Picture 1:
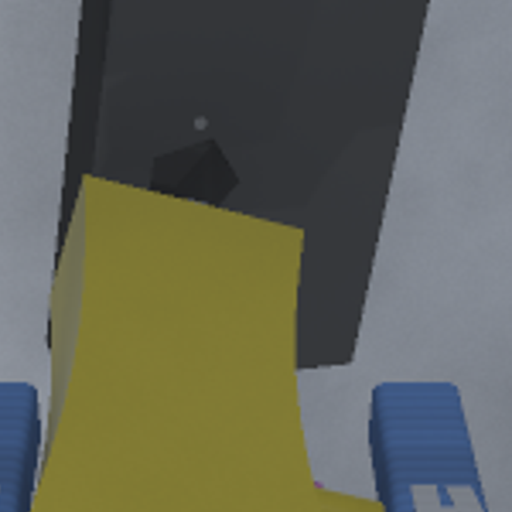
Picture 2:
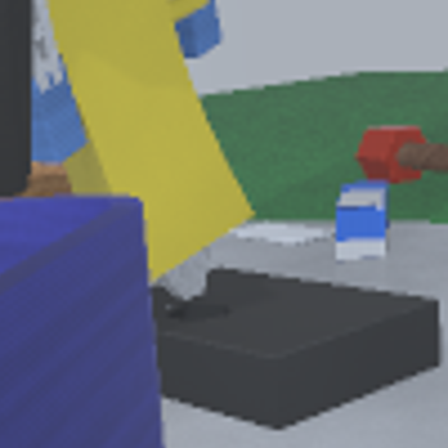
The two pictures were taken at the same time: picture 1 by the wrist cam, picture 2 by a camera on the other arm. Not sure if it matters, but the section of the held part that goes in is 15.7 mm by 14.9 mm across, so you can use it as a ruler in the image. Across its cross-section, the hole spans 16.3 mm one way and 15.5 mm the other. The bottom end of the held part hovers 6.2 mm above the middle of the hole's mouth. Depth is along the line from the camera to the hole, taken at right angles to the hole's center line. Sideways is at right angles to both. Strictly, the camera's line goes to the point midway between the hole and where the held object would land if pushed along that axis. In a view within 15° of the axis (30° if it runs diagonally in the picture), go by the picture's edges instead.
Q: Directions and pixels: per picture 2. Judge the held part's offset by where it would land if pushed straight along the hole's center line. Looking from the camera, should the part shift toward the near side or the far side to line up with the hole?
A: Far side
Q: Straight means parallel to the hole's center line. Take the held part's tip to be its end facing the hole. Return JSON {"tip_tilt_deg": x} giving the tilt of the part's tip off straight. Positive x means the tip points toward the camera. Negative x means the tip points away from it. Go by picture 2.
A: {"tip_tilt_deg": -14}
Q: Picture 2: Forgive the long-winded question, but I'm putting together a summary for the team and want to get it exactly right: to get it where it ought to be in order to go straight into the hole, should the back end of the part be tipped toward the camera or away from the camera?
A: Away
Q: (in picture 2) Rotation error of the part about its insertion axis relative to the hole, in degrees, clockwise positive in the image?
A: +8
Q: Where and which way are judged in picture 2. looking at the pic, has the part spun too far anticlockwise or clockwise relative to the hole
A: clockwise
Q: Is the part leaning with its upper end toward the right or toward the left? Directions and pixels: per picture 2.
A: Its upper end is leaning toward the left.
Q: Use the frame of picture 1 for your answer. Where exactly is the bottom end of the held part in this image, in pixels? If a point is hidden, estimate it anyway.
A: [177, 217]
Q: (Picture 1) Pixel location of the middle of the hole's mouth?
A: [191, 183]
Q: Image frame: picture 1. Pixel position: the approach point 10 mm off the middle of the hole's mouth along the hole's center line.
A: [212, 215]
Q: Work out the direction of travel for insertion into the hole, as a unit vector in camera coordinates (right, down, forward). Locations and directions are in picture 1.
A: [-0.34, -0.38, 0.86]
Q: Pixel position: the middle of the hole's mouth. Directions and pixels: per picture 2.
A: [200, 312]
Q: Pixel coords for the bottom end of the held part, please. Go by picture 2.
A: [191, 291]
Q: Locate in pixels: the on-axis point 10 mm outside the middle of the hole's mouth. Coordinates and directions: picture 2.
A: [196, 270]
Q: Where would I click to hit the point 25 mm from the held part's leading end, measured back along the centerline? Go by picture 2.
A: [155, 196]
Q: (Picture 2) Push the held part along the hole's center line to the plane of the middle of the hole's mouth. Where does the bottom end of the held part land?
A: [193, 317]
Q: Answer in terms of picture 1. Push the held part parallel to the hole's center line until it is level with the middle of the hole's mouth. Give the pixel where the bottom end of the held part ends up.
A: [164, 197]
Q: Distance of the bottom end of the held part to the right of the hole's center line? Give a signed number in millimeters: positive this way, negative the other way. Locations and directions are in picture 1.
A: -4.7
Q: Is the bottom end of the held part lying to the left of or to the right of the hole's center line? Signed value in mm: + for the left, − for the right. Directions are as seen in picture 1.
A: 4.7
